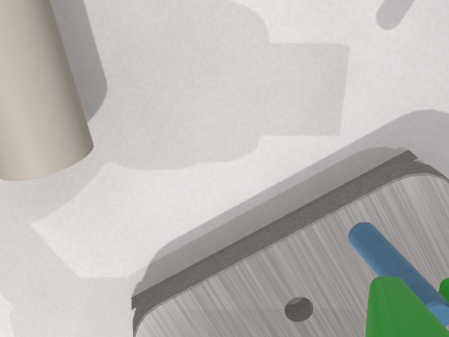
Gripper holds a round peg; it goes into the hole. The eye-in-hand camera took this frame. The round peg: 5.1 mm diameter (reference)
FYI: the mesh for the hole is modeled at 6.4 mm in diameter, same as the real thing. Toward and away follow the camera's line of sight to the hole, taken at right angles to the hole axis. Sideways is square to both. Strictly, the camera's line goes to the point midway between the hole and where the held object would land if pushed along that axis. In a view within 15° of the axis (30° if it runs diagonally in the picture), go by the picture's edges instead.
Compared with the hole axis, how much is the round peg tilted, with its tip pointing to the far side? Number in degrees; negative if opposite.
-2
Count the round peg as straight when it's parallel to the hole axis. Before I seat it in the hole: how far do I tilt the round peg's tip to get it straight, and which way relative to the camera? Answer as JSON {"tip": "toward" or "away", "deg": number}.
{"tip": "away", "deg": 2}
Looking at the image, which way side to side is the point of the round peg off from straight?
Left
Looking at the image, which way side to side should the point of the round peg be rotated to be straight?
Right
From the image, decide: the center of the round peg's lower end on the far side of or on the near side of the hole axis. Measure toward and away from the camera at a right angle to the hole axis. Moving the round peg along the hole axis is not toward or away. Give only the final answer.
Near side
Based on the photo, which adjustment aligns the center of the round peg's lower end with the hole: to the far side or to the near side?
Far side
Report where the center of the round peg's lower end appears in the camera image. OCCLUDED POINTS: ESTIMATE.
(361, 234)
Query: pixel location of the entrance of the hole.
(298, 309)
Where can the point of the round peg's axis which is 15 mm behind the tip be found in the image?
(398, 274)
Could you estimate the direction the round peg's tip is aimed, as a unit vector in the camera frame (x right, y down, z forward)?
[-0.09, -0.36, 0.93]
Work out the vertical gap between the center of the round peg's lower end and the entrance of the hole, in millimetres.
25.7
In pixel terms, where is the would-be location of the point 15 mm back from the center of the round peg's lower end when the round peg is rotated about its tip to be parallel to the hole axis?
(390, 274)
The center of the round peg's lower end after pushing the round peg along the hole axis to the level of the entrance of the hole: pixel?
(323, 181)
